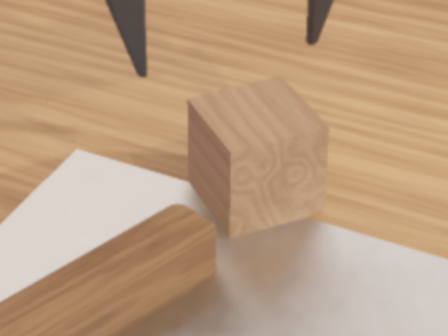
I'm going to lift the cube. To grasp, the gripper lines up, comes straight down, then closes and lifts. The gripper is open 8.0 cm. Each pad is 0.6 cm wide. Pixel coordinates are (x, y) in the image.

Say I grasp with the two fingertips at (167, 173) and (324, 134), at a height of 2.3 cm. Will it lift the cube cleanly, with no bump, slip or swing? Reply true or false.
true
